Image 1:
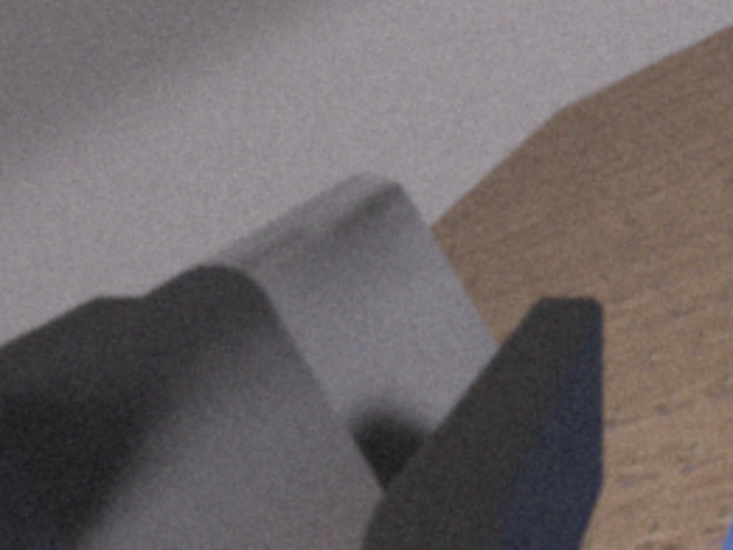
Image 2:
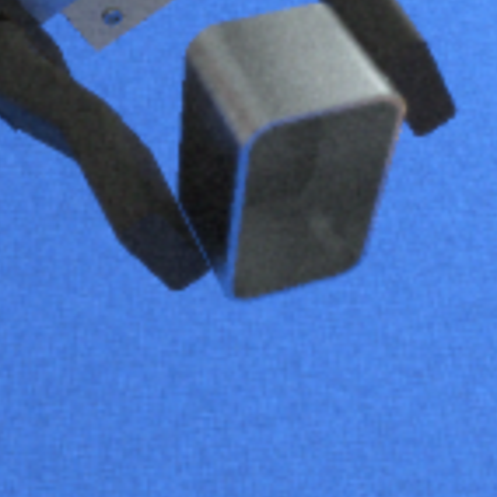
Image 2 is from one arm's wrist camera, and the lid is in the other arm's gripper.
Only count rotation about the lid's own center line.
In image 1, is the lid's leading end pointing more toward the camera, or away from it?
Away
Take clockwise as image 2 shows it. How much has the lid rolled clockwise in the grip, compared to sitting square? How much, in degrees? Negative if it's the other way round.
31
